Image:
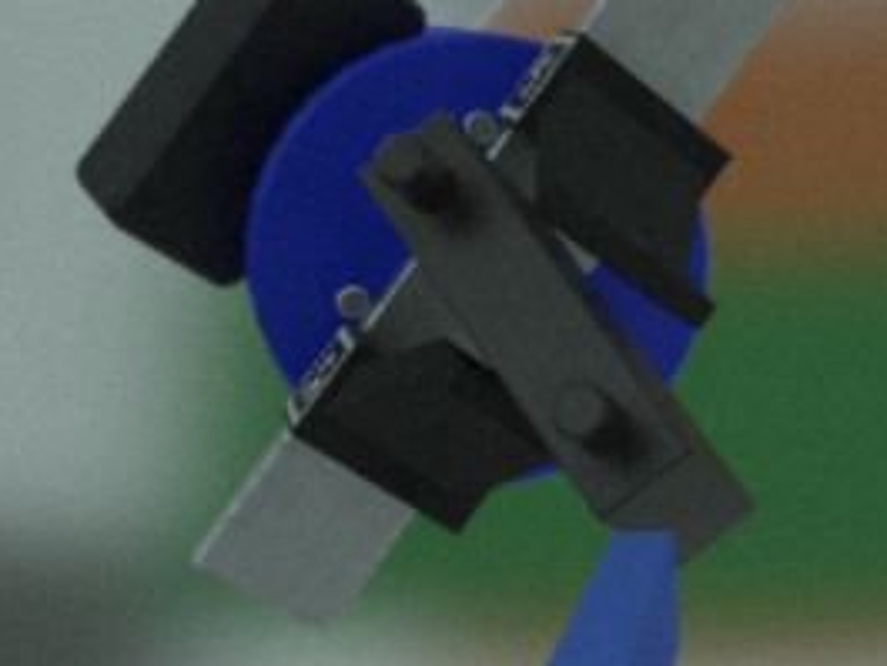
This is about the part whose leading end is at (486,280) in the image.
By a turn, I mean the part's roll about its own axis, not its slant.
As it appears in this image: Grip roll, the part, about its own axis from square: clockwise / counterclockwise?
clockwise
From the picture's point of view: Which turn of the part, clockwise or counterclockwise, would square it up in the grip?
counterclockwise
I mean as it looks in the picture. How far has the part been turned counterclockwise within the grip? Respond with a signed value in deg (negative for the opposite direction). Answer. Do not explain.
-17
